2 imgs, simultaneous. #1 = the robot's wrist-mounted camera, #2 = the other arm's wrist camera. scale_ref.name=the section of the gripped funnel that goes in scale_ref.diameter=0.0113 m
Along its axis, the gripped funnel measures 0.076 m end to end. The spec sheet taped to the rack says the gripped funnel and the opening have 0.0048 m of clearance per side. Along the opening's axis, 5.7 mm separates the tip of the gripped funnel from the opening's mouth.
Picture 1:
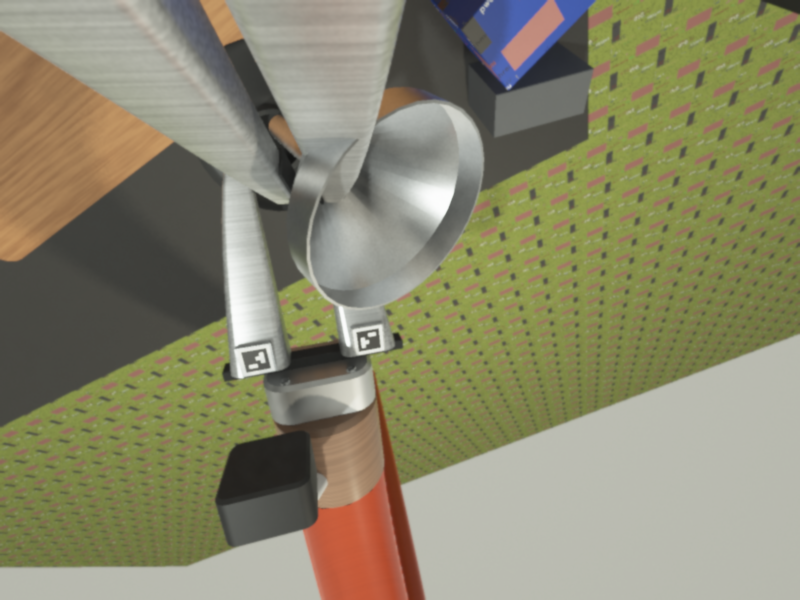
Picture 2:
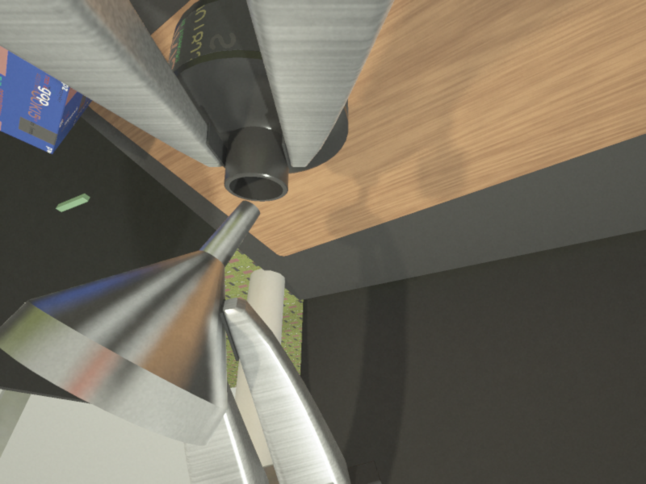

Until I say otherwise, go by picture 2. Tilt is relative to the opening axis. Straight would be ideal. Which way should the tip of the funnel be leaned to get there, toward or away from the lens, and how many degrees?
Toward the lens, 9.7°
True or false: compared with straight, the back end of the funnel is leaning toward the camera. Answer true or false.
true
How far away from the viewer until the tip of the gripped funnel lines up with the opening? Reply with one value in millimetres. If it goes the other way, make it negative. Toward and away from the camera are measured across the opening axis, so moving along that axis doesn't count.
-6.8
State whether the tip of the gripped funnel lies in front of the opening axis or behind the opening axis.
Behind
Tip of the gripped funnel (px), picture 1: (279, 127)
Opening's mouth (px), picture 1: (274, 142)
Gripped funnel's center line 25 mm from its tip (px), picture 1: (313, 152)
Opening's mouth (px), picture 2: (256, 189)
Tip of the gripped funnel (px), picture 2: (250, 208)
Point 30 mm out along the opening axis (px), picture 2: (251, 263)
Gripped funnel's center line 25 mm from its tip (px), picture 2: (214, 256)
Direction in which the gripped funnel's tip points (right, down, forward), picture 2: [0.43, -0.76, 0.48]
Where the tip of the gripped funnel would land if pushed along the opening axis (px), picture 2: (251, 195)
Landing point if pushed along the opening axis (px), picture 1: (279, 125)
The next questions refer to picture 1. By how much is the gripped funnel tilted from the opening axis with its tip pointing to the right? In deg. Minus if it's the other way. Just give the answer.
-26.2
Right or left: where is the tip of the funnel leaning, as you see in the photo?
left
